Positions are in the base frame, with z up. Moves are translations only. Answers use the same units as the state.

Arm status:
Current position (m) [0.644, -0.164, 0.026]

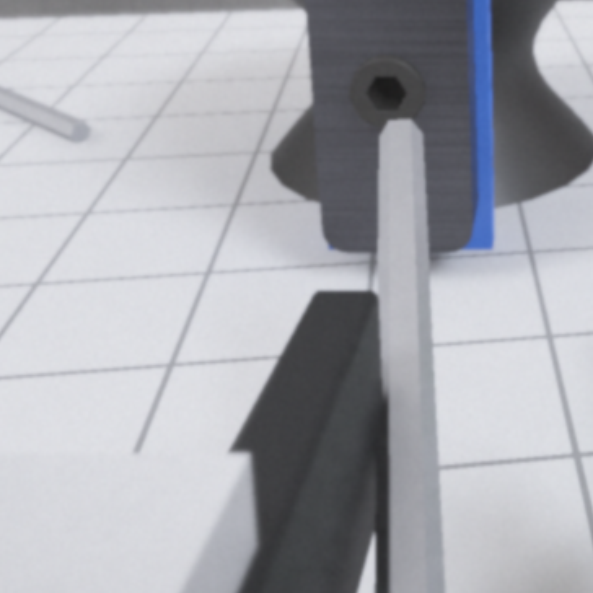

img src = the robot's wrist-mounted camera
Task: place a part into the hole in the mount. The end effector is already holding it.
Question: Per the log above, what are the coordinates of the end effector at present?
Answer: [0.644, -0.164, 0.026]
